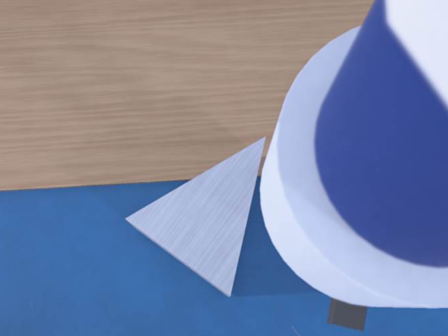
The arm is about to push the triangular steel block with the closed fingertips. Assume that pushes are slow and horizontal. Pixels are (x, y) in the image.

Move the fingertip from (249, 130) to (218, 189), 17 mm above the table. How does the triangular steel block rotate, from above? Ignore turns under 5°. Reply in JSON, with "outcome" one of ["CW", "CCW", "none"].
{"outcome": "CW"}
